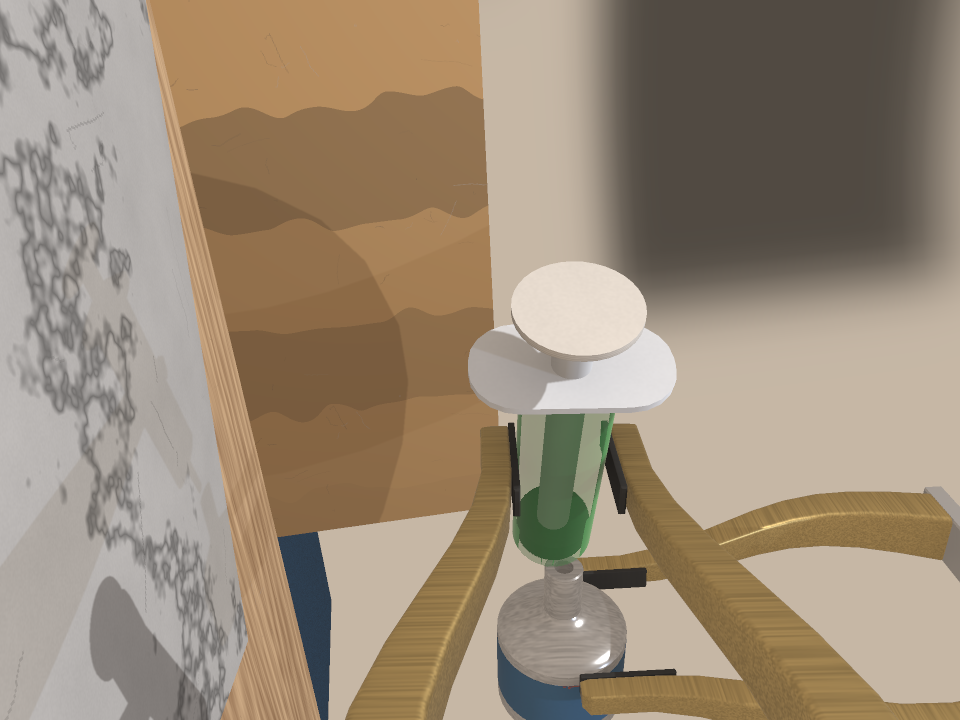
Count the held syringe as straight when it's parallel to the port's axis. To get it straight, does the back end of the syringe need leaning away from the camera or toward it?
Away from the camera
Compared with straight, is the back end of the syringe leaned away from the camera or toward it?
Toward the camera
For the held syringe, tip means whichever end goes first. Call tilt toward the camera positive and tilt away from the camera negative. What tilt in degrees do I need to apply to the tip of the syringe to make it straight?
+21°
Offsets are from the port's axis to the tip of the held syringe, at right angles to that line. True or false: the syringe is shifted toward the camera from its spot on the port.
True
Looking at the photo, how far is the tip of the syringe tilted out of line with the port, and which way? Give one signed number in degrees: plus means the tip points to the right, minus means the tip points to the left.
-3°
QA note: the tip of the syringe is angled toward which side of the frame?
Left
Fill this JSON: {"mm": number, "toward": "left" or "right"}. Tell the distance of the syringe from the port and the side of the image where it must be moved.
{"mm": 4, "toward": "right"}
